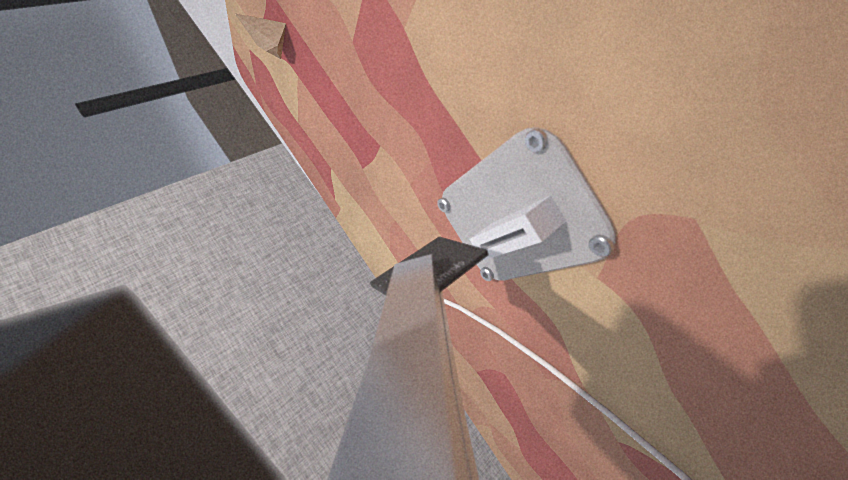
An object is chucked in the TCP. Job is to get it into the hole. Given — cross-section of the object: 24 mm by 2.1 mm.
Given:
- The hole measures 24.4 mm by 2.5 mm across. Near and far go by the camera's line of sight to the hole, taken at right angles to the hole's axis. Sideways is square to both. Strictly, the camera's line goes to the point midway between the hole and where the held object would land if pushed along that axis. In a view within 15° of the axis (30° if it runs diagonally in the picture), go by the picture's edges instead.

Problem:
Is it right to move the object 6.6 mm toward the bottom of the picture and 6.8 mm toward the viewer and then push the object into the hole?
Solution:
Not yet. Roll the object 27° anticlockwise, as seen from its tail end. Then make that move, and slide it straight in.
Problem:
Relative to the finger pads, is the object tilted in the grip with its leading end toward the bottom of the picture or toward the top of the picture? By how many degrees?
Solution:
0°
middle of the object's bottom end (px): [462, 244]
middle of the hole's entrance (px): [501, 240]
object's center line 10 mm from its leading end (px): [441, 259]
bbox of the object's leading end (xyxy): [439, 236, 489, 254]
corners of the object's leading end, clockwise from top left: [439, 236], [487, 249], [489, 254], [440, 240]
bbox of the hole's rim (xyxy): [479, 227, 527, 250]
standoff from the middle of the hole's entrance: 9.2 mm
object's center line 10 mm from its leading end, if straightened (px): [441, 259]
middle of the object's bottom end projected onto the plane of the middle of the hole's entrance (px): [480, 232]
